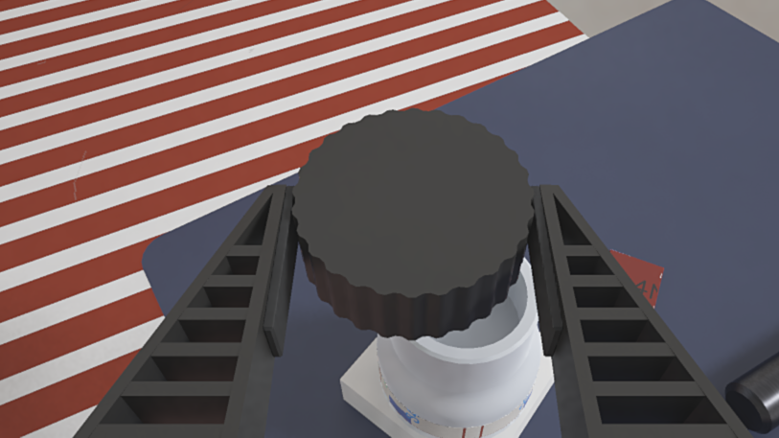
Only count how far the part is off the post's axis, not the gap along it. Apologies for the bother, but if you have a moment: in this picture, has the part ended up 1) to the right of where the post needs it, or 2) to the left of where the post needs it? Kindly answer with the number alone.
2

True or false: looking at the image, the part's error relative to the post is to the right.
False

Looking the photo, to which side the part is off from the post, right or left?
Left

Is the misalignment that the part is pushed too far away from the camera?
No

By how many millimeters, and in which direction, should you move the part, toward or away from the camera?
11.3 mm away from the camera
